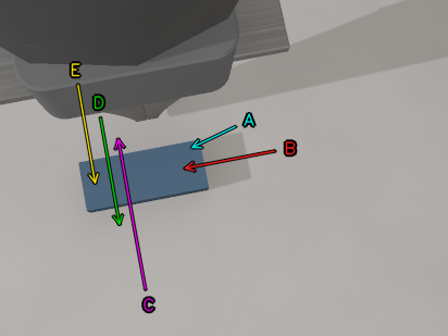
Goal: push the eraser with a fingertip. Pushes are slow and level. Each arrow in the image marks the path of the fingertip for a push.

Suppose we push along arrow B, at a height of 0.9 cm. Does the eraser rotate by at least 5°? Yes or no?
No
